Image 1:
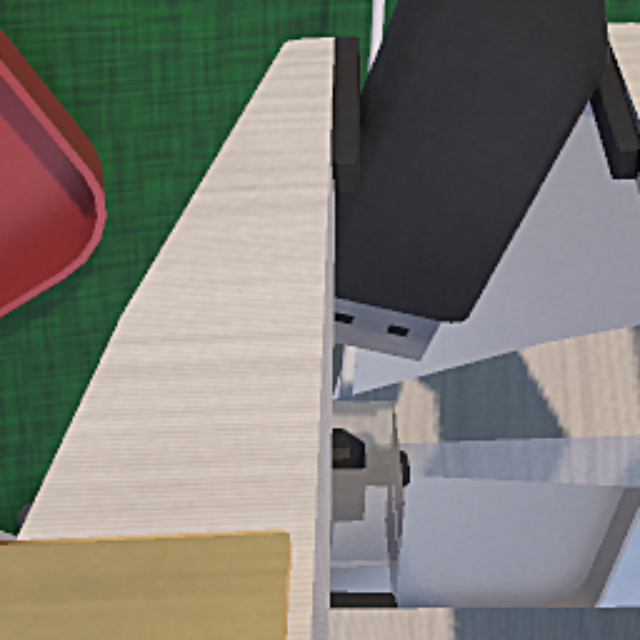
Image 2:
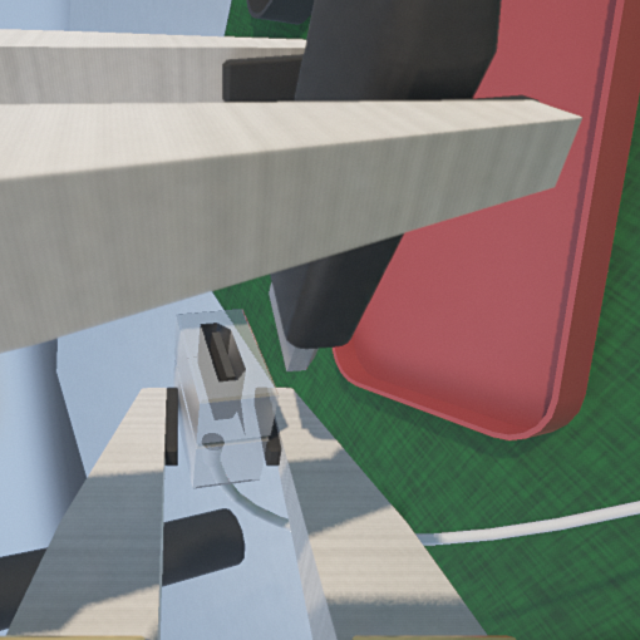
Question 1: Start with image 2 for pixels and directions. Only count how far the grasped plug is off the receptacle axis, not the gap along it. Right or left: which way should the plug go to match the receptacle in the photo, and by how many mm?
Left, 10 mm
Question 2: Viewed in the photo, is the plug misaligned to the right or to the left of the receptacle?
Right
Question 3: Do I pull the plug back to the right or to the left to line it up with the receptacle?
left
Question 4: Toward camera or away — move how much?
3 mm away from the camera.
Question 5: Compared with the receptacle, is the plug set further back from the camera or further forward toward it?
Further forward
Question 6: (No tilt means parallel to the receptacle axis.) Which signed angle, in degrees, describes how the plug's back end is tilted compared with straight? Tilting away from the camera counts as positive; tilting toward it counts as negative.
-16°
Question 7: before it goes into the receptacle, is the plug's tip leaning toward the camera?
no
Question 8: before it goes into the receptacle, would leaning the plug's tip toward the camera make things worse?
no
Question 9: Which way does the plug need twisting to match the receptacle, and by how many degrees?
Counterclockwise, 4°
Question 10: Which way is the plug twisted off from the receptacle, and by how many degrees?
Clockwise, 4°
